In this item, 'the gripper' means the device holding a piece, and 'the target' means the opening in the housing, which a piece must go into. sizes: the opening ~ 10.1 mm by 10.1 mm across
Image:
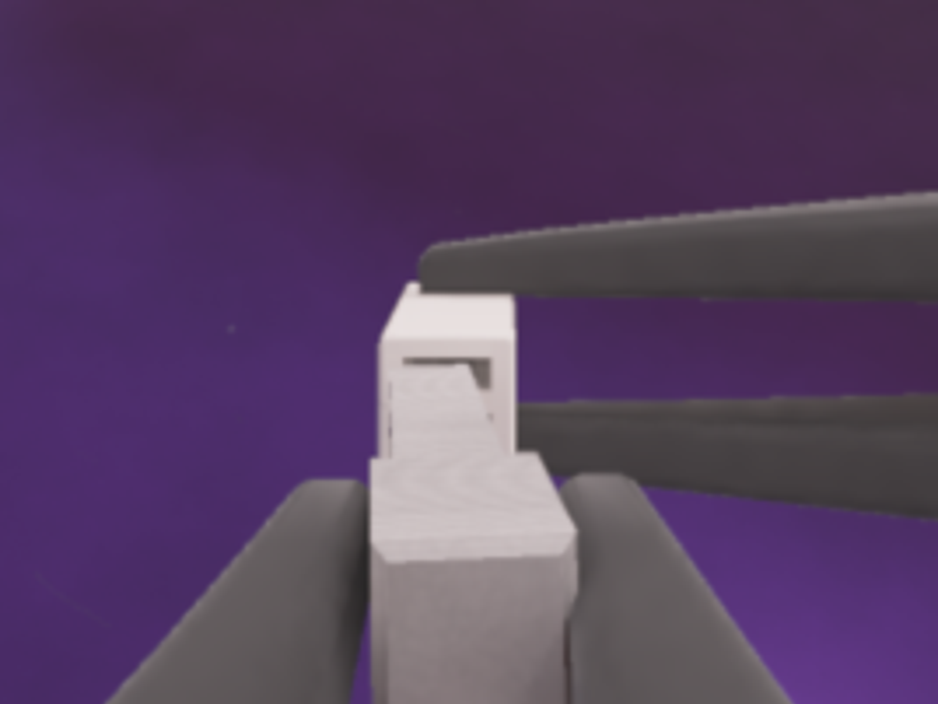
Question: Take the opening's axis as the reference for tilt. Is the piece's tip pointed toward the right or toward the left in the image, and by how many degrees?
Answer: Toward the left, 5.0°

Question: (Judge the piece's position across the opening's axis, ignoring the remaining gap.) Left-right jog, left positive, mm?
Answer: -2.0 mm

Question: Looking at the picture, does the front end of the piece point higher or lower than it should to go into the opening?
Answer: lower

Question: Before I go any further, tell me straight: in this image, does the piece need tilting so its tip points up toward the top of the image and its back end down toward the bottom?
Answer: Yes
